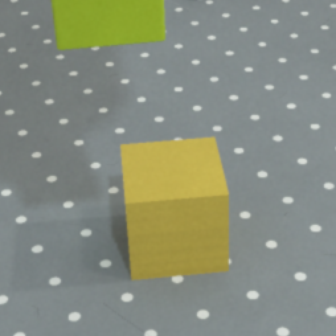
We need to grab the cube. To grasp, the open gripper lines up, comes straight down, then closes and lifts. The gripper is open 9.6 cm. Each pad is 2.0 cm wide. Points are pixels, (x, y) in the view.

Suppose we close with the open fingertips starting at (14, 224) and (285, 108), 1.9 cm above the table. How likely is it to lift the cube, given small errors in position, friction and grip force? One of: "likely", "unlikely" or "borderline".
borderline
